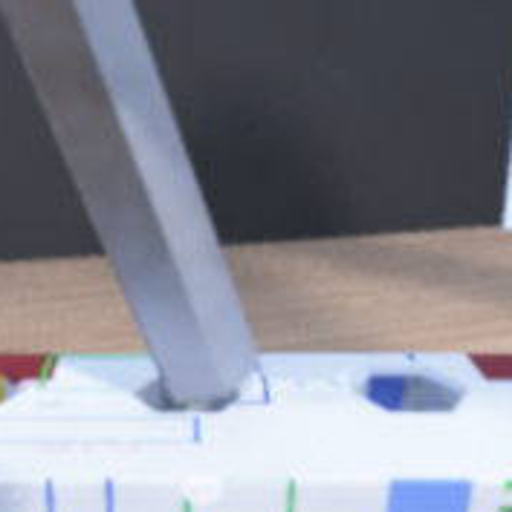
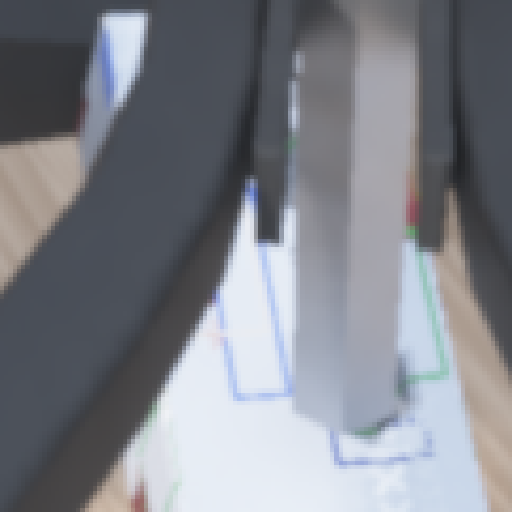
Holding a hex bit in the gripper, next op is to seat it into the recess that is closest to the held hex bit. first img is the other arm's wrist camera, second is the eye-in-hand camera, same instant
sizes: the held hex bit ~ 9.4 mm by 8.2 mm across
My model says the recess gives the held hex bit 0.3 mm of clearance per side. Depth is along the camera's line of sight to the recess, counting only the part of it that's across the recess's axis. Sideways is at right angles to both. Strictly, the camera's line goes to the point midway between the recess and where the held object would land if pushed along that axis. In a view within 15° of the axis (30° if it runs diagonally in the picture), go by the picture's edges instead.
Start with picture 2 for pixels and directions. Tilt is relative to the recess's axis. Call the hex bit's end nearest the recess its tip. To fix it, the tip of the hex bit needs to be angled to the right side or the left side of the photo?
It needs to be angled to the left side.
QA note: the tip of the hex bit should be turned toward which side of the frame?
Left
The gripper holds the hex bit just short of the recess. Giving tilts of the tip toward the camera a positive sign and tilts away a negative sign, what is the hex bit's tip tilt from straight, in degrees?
+11°
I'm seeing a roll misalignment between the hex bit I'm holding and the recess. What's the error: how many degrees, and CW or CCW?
15° CW
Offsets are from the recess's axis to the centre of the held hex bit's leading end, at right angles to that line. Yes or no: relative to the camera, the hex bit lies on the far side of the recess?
No
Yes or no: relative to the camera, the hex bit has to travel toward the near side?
No
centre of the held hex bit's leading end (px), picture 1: (212, 377)
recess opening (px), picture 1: (187, 388)
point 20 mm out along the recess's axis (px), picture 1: (188, 167)
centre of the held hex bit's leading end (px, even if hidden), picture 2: (343, 396)
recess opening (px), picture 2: (359, 380)
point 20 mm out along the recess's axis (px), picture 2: (421, 270)
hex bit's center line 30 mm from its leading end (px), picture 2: (354, 111)
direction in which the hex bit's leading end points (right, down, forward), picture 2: [-0.04, 0.78, 0.62]
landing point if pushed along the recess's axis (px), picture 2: (337, 407)
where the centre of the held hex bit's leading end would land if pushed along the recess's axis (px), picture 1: (211, 398)
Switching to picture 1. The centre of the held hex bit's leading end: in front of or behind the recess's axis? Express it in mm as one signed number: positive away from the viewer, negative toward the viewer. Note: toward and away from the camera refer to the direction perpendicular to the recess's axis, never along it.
-2.2
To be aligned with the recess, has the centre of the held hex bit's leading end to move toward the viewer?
no
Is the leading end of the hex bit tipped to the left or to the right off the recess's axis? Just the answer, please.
right
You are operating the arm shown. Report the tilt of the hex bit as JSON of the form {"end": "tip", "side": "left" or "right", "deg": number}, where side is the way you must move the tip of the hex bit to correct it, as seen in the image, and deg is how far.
{"end": "tip", "side": "left", "deg": 20}
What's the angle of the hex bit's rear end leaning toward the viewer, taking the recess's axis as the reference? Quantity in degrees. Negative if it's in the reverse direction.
9
